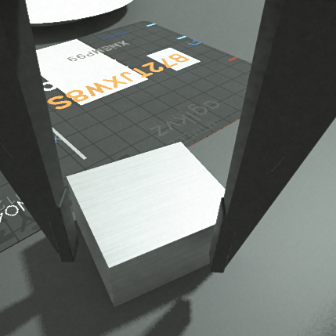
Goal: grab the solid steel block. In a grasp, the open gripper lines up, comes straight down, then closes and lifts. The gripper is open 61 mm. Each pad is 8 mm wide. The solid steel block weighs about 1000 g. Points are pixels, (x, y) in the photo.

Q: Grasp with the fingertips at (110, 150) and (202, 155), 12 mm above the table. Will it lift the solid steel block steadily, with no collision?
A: No.
